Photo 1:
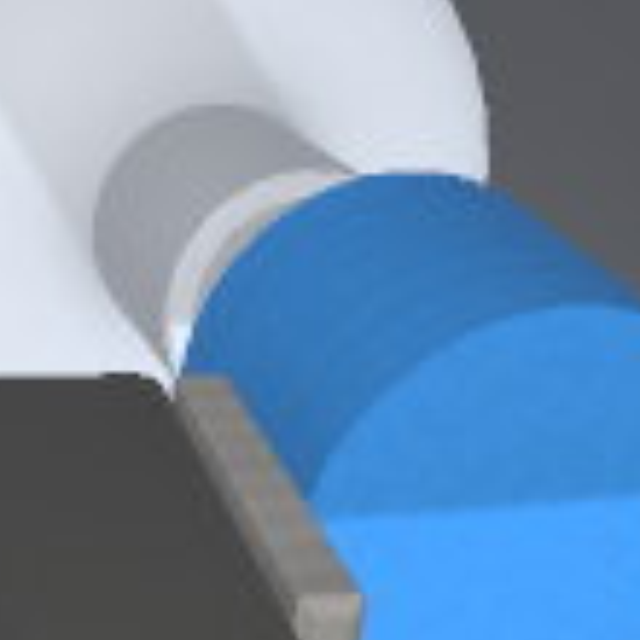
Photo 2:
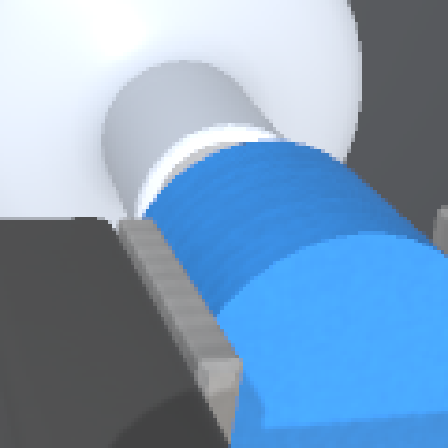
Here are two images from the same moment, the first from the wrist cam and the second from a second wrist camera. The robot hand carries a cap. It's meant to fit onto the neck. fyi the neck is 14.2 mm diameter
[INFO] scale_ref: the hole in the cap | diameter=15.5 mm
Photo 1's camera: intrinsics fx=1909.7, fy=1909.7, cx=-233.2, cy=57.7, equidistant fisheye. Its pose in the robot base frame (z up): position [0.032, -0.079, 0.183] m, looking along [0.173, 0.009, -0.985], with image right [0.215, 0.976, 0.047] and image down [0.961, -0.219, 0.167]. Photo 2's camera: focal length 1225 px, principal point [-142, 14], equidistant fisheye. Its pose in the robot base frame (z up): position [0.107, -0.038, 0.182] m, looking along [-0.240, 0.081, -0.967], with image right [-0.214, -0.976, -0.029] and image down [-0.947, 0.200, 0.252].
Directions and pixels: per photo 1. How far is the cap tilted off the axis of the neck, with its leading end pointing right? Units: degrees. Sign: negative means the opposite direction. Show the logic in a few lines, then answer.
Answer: Leading end at [386, 379]
10 mm back along its center line: [466, 472]
If it were straight, that would be at [473, 460]
The difference has a component of 5.3 px left
At about 22.9 px/mm, that's 5.3 / 22.9 = 0.2 mm
Its rear end leans asin(0.2 / 10) = 1° that way, so its leading end points right
Final answer: 1

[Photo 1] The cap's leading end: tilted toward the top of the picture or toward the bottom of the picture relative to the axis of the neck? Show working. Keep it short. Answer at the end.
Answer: Leading end at [386, 379]
10 mm back along its center line: [466, 472]
If it were straight, that would be at [473, 460]
The difference has a component of 11.9 px toward the bottom of the picture
At about 23.68 px/mm, that's 11.9 / 23.68 = 0.5 mm
Its rear end leans asin(0.5 / 10) = 3° that way, so its leading end points toward the top of the picture
Final answer: up
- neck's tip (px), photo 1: [305, 312]
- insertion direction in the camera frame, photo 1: [-0.05, -0.17, 0.98]
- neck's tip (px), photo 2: [225, 211]
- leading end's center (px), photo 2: [254, 270]
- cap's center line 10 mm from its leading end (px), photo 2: [300, 333]
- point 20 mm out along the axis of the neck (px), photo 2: [301, 337]
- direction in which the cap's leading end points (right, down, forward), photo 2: [0.01, -0.20, 0.98]
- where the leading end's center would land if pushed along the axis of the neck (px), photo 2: [219, 212]
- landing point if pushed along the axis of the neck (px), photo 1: [314, 312]
